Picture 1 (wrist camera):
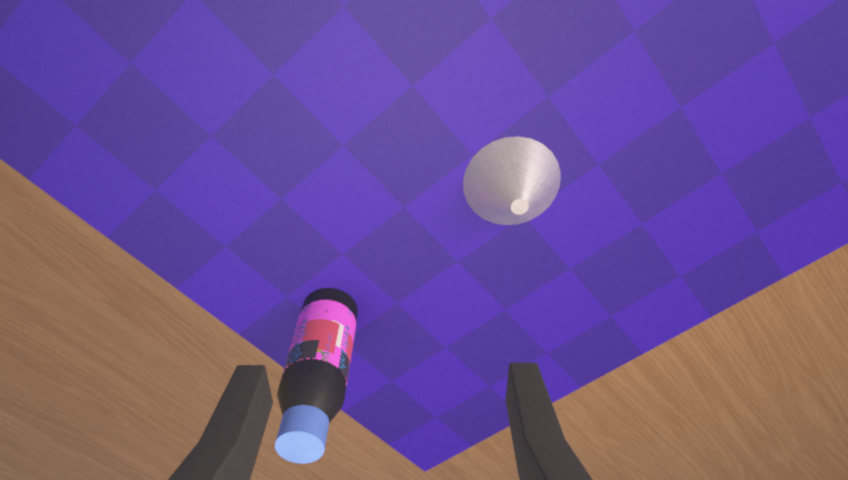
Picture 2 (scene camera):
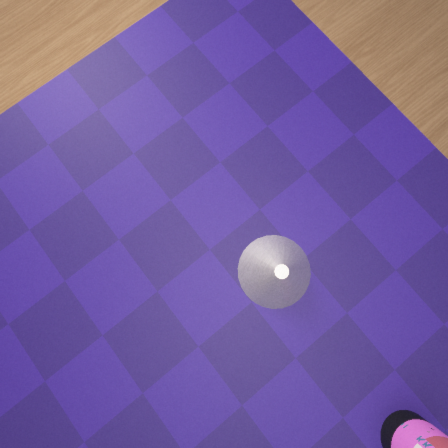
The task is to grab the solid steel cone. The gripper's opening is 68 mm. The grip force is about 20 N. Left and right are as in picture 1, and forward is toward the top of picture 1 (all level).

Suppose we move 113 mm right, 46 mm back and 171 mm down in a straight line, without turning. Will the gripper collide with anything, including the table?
No.
